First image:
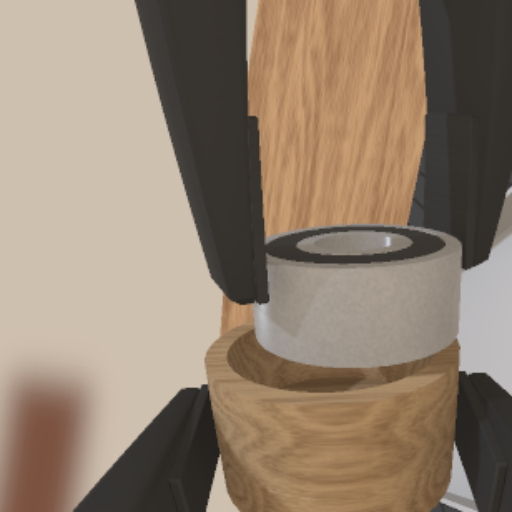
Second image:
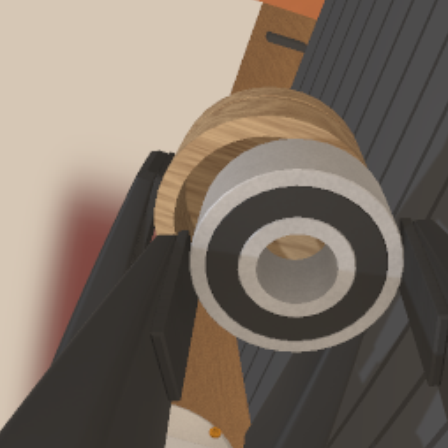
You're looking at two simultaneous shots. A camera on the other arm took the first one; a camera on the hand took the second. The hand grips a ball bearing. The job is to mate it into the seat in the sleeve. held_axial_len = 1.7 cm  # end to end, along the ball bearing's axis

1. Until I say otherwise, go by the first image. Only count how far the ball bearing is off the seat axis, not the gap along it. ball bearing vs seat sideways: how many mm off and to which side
5 mm, right
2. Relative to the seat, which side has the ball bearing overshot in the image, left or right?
Right
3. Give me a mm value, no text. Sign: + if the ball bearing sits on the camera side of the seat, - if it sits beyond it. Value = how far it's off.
-3
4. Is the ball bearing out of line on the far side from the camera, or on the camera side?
On the far side from the camera, 3 mm.
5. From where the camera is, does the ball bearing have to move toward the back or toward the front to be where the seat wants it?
front
